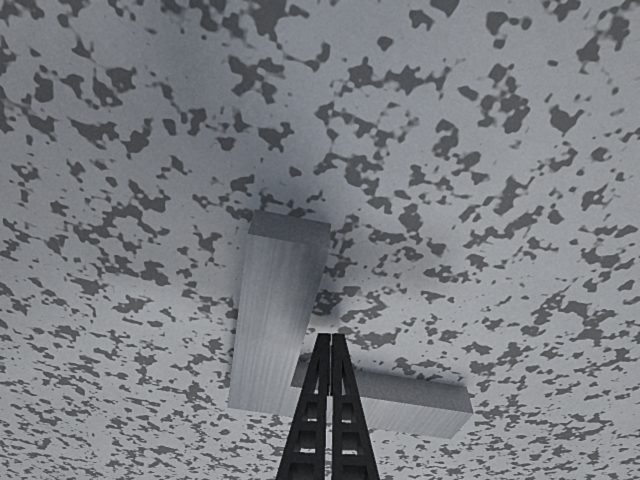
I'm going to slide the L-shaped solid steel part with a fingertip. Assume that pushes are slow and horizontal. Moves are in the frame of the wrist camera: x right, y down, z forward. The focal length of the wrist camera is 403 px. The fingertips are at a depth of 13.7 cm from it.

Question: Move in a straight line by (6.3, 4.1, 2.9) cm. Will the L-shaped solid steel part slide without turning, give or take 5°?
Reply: No

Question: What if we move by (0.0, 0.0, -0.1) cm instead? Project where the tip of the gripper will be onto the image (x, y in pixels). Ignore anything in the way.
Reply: (331, 340)
